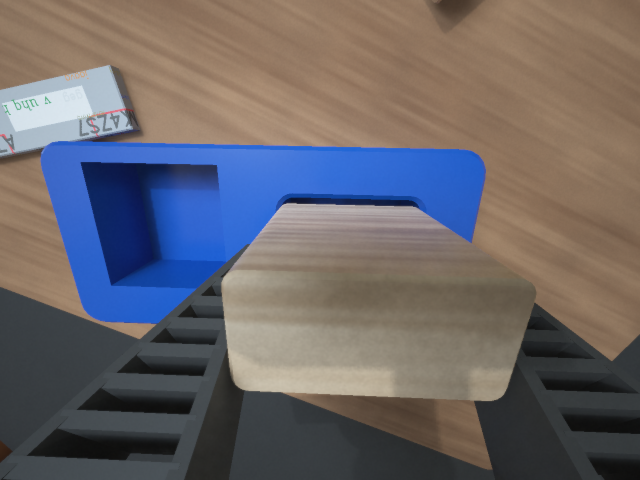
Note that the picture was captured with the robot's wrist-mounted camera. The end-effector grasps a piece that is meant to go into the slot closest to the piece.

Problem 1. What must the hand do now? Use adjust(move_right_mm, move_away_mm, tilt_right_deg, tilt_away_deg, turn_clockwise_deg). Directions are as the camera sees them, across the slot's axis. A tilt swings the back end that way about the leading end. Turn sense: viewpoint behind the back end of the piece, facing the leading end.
adjust(0.8, 1.4, 0, 0, 0)

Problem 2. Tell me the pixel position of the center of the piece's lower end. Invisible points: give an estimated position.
(347, 238)

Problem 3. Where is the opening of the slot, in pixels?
(349, 235)

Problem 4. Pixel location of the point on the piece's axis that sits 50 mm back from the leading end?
(363, 303)

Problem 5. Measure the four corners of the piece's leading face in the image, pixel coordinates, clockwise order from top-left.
(281, 205), (418, 208), (410, 269), (282, 265)

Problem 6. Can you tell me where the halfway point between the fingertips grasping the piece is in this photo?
(354, 260)

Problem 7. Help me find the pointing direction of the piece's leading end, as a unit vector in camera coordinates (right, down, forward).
[0.03, -0.33, 0.94]

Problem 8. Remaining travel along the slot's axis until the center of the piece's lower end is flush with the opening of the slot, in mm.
7.4 mm

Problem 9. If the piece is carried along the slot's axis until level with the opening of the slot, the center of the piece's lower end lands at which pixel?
(346, 233)

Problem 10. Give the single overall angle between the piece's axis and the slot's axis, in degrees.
0 degrees
